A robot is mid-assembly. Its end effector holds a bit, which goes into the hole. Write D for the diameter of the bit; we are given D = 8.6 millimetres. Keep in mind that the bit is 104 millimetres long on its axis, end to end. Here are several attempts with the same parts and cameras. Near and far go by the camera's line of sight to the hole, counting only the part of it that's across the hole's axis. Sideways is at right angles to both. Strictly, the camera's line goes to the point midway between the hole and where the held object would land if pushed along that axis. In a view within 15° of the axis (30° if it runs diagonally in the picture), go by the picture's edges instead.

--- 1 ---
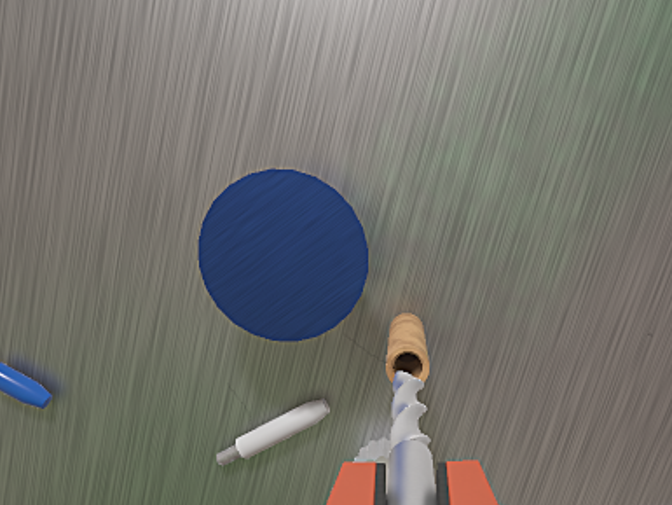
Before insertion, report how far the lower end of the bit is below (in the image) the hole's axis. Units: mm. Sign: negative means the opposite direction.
-1.4
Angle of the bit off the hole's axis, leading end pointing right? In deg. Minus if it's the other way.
0
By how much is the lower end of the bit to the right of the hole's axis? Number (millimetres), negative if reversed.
0.0
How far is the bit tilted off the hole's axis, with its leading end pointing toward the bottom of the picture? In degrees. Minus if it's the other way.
0
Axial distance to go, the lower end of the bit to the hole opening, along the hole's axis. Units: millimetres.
Unclear when looking along the axis: roughly 6 to 28 mm. A side view would settle it.

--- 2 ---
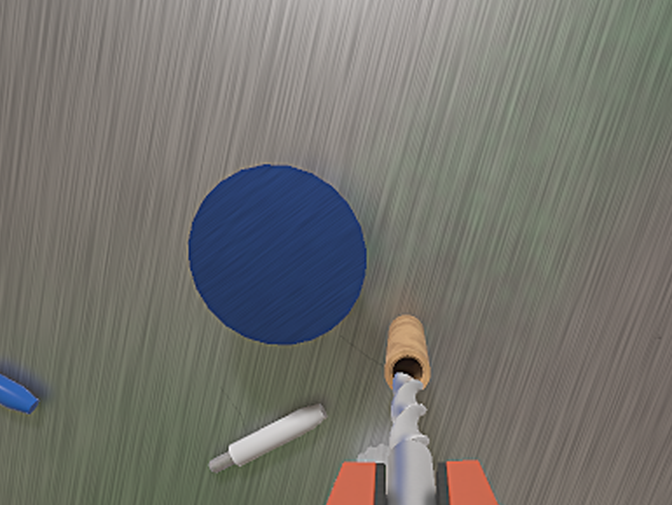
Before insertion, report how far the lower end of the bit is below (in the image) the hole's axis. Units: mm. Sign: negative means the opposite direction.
0.0
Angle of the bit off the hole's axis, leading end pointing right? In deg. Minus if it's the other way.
0
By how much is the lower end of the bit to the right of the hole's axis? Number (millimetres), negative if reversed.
0.0
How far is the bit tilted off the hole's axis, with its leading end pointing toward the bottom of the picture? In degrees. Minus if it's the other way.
0
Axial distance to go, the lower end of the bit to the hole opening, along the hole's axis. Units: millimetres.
Unclear when looking along the axis: roughly 0 to 18 mm. A side view would settle it.

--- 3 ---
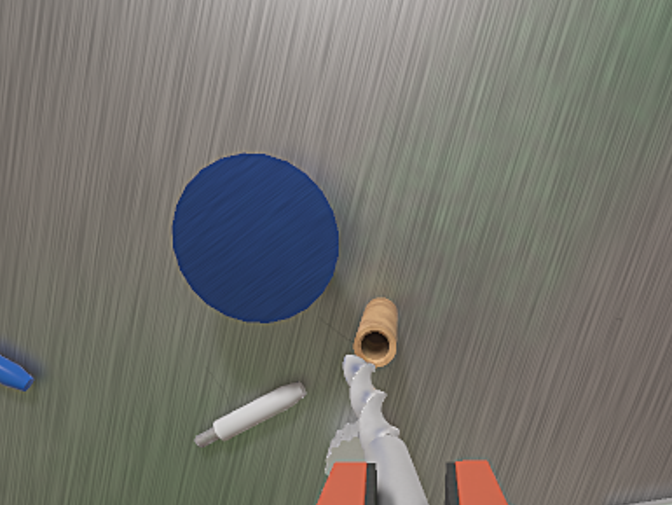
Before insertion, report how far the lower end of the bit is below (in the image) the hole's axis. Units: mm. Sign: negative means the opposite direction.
-1.4
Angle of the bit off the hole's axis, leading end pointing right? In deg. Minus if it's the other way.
-9
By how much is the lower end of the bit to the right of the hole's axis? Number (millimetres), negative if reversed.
-3.5
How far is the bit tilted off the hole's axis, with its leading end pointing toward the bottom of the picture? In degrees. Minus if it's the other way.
-4
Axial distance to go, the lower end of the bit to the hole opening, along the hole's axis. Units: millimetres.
Unclear when looking along the axis: roughly 15 to 37 mm. A side view would settle it.

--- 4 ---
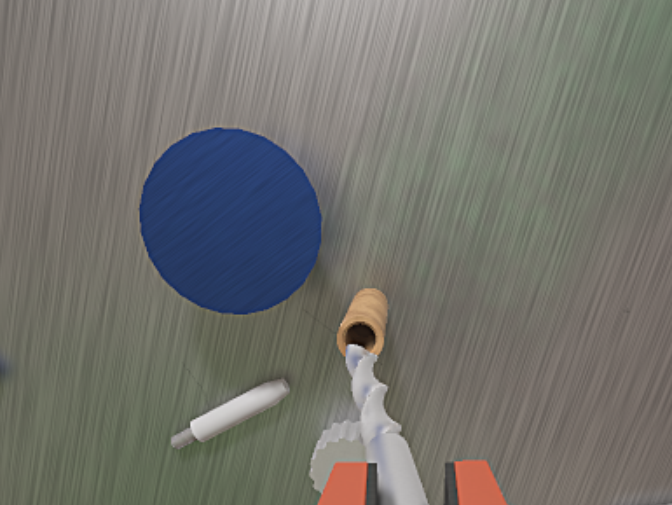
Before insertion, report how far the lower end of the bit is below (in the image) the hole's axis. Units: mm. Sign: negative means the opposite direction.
1.6
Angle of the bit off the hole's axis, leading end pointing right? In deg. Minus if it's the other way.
-9
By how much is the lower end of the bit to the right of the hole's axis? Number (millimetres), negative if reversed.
0.6
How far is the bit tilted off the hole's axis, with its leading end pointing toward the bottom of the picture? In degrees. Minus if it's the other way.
-6
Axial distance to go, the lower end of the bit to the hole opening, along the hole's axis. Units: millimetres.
Unclear when looking along the axis: roughly 0 to 19 mm. A side view would settle it.

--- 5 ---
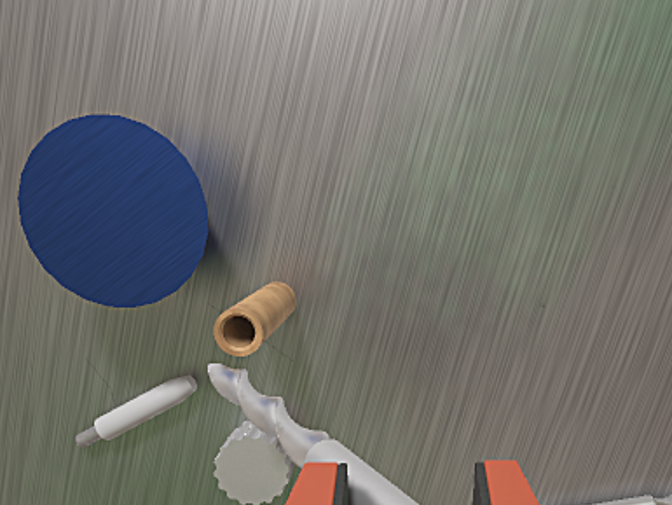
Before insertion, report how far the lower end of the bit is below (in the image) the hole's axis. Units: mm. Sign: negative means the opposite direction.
7.0
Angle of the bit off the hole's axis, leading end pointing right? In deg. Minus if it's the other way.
-33
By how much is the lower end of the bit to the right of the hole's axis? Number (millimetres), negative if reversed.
-0.6
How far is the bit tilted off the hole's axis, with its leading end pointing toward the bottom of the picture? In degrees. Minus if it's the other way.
-5
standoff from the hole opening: 17.1 mm

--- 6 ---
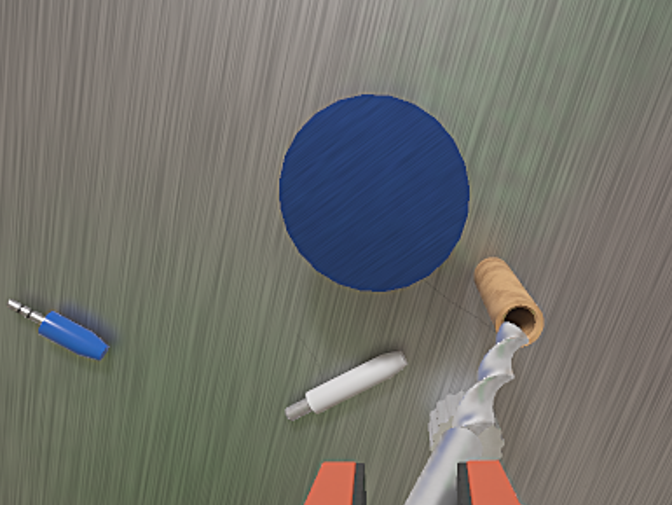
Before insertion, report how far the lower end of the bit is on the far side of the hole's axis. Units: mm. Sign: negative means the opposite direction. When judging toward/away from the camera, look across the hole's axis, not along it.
-1.8
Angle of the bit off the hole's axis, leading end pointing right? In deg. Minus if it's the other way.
19
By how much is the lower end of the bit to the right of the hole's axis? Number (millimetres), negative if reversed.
-2.3
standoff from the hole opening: 10.0 mm

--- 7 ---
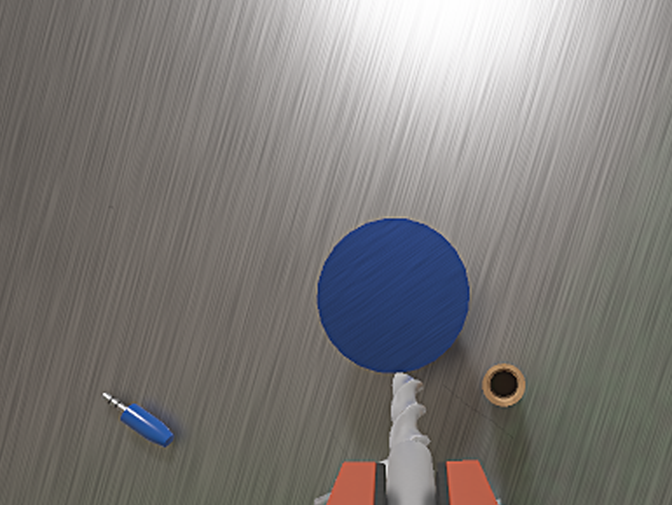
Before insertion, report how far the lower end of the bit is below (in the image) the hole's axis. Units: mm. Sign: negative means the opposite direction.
-1.0
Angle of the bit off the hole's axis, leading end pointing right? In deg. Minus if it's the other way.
-8
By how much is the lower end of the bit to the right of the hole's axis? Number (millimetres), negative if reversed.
-26.6
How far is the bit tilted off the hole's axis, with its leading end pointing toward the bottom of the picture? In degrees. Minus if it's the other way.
-15
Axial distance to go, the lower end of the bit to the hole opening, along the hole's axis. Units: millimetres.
Unclear when looking along the axis: roughly 16 to 38 mm. A side view would settle it.
